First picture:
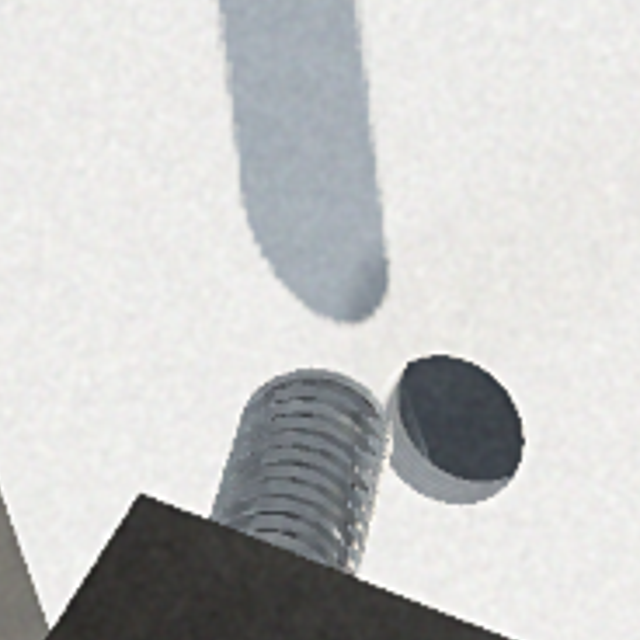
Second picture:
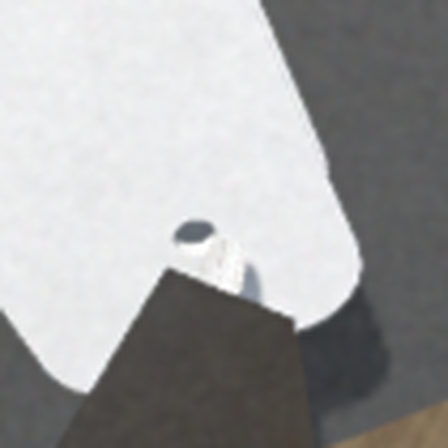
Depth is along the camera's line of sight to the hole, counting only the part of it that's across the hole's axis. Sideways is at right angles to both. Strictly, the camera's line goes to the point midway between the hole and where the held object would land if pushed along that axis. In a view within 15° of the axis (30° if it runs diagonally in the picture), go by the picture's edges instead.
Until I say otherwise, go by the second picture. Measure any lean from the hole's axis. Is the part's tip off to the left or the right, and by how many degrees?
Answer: The right, 14°

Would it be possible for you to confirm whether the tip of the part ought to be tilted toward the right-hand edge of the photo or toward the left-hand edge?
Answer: It ought to be tilted toward the left-hand edge.

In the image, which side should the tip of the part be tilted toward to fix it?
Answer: Left

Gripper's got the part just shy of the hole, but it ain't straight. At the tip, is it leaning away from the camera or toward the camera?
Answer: Away

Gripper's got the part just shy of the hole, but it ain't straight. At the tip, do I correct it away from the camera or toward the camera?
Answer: Toward

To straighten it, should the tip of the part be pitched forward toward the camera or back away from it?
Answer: The tip should be pitched forward toward the camera.

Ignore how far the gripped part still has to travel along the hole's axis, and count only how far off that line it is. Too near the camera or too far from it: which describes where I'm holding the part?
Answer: Too far from it.

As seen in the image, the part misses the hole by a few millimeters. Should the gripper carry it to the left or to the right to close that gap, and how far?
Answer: To the left, 3.2 mm

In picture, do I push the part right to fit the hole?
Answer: No
